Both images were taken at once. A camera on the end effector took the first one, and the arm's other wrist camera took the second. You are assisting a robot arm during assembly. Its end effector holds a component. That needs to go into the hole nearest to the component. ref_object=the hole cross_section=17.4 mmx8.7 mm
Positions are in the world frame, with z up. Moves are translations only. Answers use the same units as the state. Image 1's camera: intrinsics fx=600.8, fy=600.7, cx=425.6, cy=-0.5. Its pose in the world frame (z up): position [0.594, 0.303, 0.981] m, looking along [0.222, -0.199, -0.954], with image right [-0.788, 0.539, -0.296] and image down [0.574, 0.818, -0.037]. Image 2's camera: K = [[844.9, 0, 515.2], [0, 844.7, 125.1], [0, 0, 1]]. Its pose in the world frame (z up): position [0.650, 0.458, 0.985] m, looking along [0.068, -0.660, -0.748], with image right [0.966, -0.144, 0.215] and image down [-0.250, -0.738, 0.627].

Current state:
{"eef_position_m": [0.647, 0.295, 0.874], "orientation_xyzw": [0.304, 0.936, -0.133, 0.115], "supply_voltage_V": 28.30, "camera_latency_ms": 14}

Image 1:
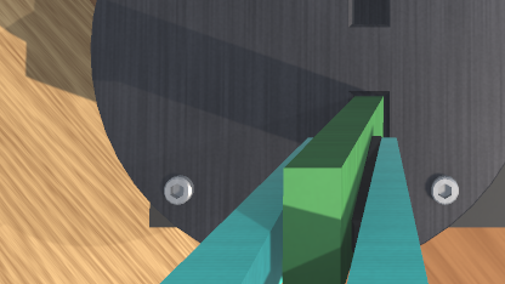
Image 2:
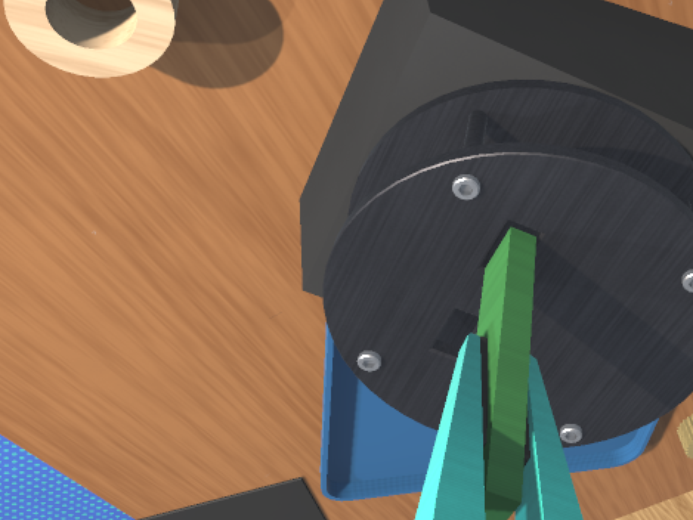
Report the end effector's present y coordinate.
0.295
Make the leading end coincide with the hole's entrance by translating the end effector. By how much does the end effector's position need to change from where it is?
[0.000, 0.000, 0.000]
